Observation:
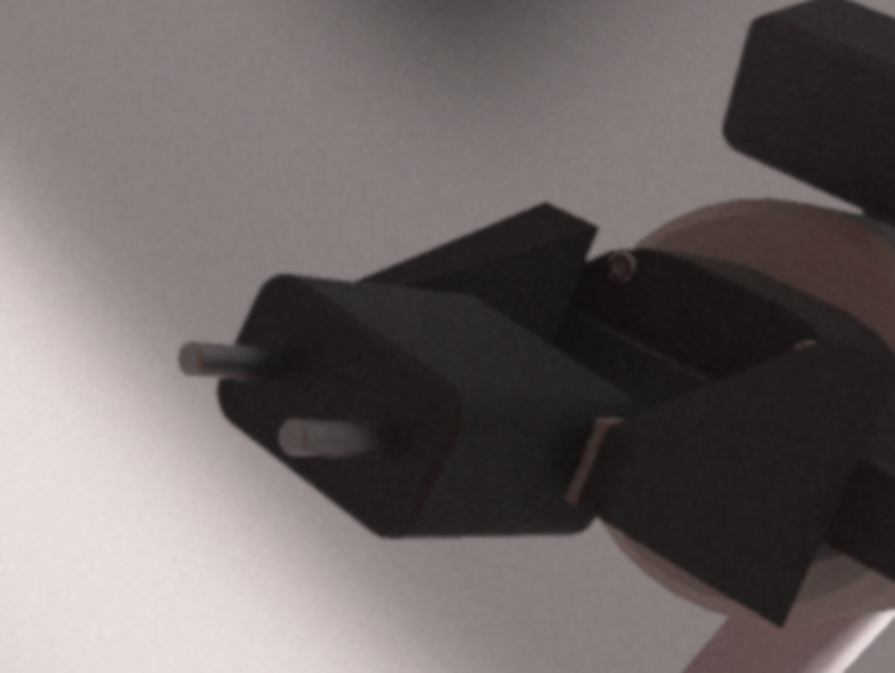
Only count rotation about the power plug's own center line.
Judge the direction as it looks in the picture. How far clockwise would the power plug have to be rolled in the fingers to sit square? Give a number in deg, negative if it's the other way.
-4

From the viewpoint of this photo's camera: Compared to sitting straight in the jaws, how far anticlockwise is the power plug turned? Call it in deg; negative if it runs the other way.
-4

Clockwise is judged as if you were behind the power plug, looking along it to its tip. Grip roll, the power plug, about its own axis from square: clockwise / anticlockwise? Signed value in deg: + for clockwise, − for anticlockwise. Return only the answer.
-4
